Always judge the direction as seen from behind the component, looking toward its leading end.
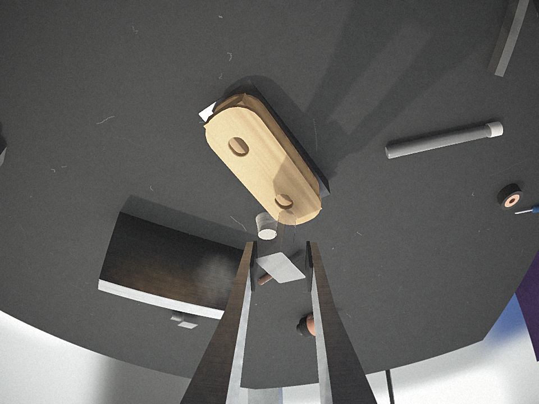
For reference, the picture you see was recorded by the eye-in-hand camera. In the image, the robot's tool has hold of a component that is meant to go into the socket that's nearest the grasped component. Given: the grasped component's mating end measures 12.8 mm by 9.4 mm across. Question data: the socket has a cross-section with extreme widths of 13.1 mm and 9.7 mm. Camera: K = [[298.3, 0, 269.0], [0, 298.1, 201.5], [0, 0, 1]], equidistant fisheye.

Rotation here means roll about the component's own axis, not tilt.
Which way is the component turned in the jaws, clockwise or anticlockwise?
Anticlockwise
